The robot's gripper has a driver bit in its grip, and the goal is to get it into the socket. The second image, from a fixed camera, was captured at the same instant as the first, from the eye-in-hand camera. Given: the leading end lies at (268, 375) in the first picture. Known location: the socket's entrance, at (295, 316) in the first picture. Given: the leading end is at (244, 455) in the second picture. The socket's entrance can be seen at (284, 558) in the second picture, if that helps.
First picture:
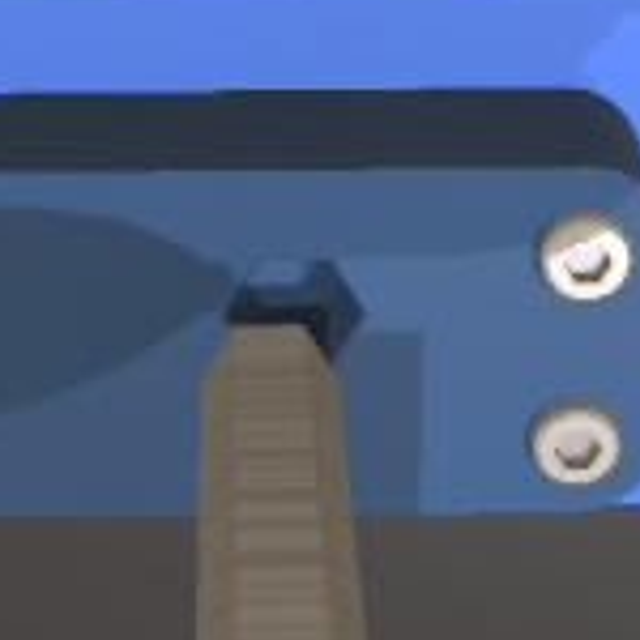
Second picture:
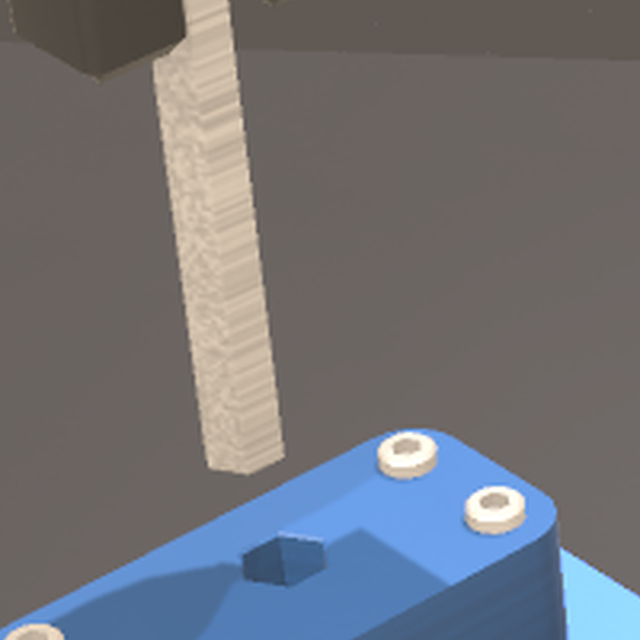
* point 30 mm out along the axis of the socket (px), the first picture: (297, 576)
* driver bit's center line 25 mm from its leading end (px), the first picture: (279, 611)
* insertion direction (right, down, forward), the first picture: [0.01, -0.44, 0.90]
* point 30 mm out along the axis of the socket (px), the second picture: (243, 273)
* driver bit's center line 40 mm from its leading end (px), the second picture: (191, 46)
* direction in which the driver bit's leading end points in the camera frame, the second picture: [0.03, 0.80, 0.59]
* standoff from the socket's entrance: 11.2 mm
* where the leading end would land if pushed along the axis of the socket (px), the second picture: (259, 558)
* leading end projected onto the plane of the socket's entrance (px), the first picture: (270, 292)

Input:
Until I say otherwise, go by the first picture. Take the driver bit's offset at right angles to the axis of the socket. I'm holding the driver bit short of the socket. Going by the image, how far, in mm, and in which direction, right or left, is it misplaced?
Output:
1.6 mm, left

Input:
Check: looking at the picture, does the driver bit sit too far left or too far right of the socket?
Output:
Too far left

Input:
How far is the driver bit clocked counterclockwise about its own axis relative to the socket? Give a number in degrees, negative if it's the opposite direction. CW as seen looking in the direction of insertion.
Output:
0

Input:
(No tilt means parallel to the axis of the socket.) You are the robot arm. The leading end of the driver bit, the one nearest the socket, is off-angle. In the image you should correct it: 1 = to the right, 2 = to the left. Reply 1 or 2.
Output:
1

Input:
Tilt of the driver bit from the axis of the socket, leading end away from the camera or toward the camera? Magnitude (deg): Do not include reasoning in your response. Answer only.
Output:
away, 1°

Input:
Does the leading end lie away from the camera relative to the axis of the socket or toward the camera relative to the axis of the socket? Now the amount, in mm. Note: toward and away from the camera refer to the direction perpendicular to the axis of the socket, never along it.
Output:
toward, 1.6 mm

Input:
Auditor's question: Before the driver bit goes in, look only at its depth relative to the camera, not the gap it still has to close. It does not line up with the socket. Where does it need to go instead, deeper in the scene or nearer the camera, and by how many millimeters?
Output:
Deeper in the scene, 1.6 mm

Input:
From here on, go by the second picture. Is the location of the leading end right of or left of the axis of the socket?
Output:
left

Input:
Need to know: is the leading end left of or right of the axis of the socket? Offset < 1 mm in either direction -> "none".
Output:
left

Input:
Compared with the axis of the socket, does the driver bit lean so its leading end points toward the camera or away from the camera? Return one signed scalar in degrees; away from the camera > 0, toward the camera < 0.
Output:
-2
